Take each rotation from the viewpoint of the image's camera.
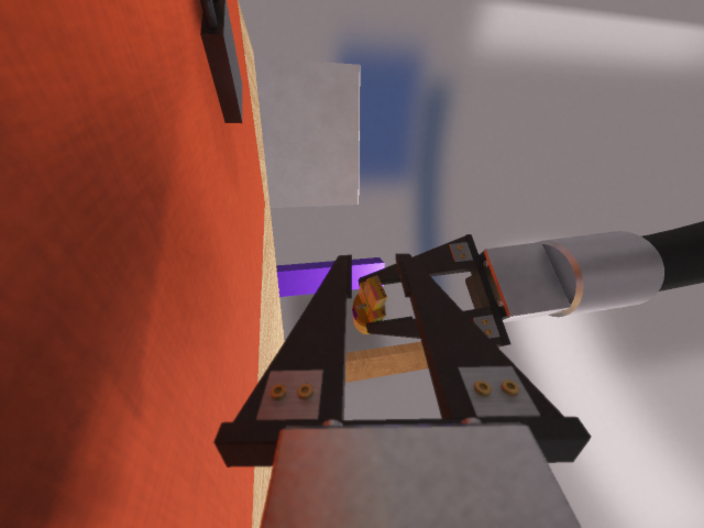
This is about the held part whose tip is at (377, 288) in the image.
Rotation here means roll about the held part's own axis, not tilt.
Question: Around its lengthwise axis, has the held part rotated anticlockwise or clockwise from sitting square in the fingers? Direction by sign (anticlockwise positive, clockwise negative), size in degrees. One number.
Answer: 11.6
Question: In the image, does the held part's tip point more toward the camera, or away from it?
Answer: toward
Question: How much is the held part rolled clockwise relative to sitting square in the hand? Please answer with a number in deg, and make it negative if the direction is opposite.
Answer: -11.6
